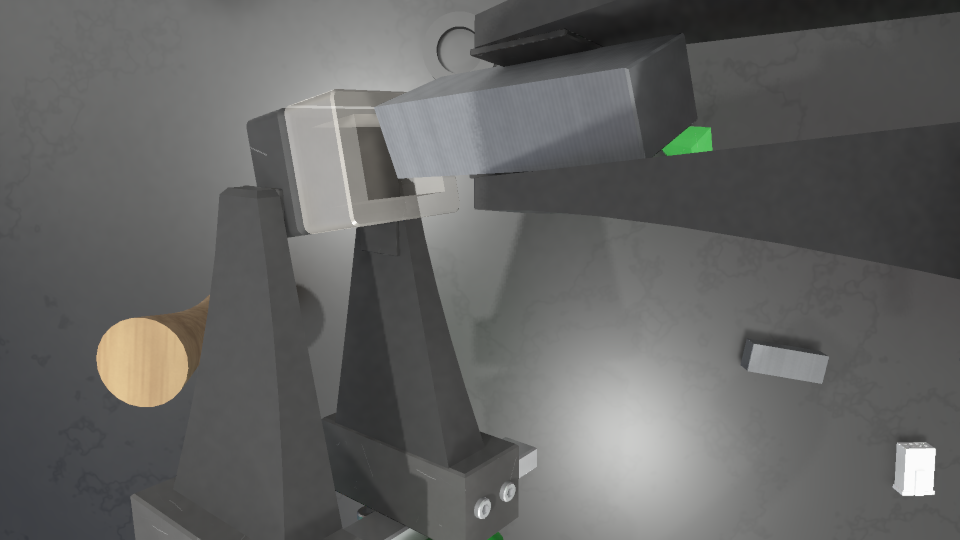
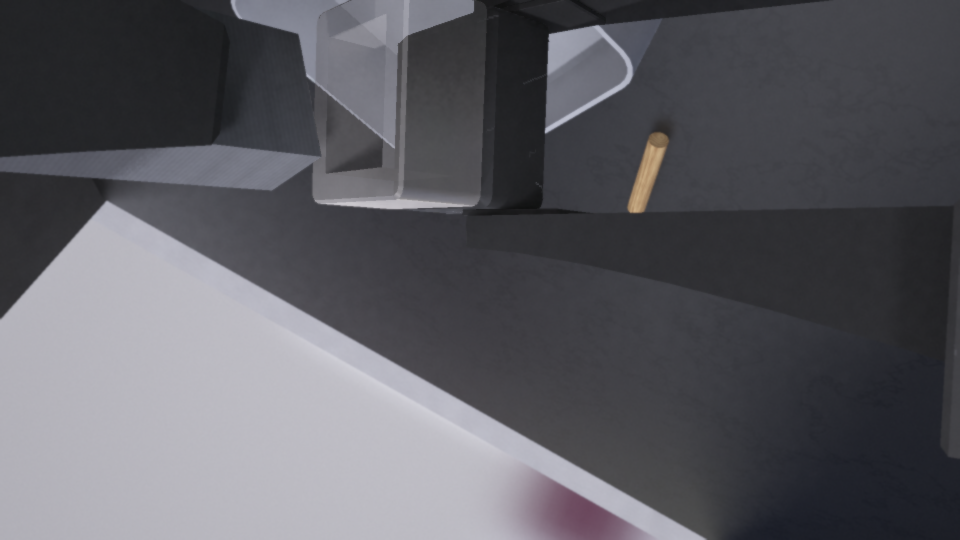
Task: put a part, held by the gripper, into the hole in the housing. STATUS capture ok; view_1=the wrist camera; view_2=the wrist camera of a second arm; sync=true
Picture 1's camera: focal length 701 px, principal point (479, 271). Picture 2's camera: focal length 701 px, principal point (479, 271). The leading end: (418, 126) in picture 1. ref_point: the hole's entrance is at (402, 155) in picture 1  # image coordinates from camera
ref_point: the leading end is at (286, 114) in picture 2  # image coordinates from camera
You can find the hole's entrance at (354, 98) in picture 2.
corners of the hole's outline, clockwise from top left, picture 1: (354, 113), (432, 114), (444, 191), (368, 200)
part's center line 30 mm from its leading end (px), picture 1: (596, 104)
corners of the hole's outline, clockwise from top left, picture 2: (329, 36), (386, 13), (382, 167), (325, 173)
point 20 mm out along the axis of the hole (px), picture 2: (178, 64)
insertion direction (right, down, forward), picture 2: [0.75, 0.00, 0.66]
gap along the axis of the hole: 6.9 mm
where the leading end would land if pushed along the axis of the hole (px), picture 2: (339, 123)
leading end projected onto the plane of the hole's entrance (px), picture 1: (387, 135)

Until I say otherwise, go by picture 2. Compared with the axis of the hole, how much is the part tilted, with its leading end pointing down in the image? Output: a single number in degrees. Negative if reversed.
0.0

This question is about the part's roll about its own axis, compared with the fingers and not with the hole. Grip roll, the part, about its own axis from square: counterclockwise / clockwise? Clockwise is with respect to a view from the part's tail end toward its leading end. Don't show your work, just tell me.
counterclockwise

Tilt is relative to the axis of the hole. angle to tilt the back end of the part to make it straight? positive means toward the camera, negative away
-6.1°

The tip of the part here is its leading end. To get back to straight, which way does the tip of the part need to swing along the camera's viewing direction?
Toward the camera

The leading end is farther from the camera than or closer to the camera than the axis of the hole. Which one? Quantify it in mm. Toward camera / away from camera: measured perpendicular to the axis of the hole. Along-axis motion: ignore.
farther, 2.6 mm

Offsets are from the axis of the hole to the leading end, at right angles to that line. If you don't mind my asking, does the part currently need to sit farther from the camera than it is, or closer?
closer

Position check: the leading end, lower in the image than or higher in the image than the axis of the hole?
lower

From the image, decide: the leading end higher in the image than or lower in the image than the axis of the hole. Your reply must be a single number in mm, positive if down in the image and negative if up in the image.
3.2

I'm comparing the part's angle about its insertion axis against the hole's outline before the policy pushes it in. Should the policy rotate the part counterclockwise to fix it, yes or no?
No.

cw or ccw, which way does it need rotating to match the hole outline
cw
